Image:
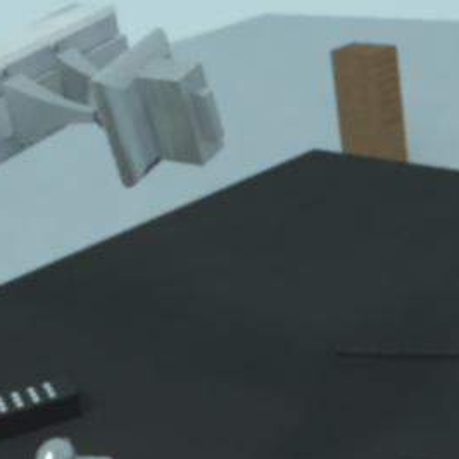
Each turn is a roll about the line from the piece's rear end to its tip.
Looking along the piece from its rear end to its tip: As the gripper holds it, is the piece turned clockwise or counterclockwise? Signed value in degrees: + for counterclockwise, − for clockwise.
-9
